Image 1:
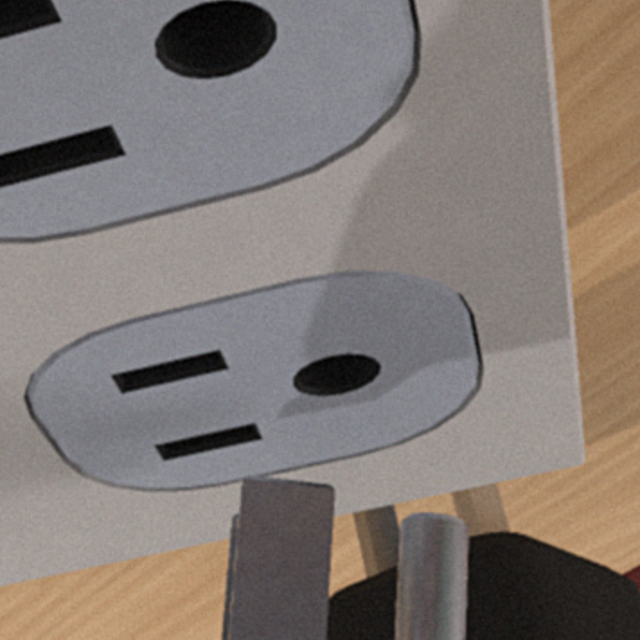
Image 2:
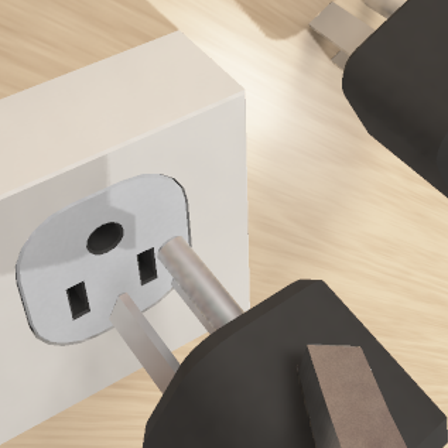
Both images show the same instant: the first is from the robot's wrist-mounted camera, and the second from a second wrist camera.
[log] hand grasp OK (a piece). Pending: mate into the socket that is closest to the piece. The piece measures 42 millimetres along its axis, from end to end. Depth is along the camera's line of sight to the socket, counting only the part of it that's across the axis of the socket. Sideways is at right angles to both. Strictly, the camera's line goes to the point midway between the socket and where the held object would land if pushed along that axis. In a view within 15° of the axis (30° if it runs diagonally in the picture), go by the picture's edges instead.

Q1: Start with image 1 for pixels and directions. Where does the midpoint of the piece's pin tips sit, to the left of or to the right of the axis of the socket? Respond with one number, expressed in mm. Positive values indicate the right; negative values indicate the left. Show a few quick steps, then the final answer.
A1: Tip at (352, 509), socket at (257, 393)
Gap along the axis ≈ 8.5 mm
Pushed straight in, it lands at (329, 404)
Its miss has a component of 67.8 px to the right
Scale that way ≈ 13.6 px/mm
Offset = 67.8 / 13.6 = 5.0 mm
=> +5.0

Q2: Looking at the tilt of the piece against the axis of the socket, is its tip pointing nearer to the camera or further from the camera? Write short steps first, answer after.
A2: If it were straight, the piece would be seen about 68° from end-on
It's seen about 77° from end-on
Its tail end leans 77 - 68 = 9° further from the camera, so its tip points nearer to the camera
=> Nearer

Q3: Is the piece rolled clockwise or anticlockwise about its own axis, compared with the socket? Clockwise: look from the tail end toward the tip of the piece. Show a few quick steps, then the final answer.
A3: Across its tip, its midline runs from (238, 495) to (467, 522)
Matched to the socket, that would run from (240, 502) to (469, 516)
So it's rolled about 15° clockwise
=> Clockwise

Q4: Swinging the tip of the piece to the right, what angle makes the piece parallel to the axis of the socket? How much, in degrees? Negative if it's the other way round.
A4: -15

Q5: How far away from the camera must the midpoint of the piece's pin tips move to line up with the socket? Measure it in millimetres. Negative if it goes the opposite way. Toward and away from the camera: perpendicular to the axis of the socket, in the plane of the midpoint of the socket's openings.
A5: -4.0

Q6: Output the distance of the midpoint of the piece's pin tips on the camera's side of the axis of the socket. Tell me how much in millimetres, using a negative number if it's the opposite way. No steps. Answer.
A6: -4.0
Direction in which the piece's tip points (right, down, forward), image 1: [0.13, -0.92, 0.37]
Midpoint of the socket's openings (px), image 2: (109, 263)
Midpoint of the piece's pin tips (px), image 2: (157, 267)
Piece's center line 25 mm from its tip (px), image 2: (267, 407)
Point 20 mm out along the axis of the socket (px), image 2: (172, 357)
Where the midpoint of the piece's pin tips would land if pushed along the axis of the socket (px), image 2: (131, 232)
